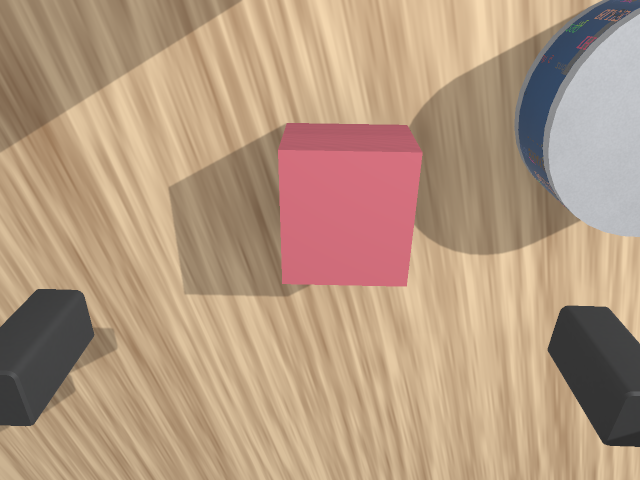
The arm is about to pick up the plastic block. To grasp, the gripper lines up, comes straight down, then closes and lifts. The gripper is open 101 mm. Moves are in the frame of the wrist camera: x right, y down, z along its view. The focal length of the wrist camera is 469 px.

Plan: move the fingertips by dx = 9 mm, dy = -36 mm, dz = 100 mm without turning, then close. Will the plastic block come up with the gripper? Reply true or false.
true
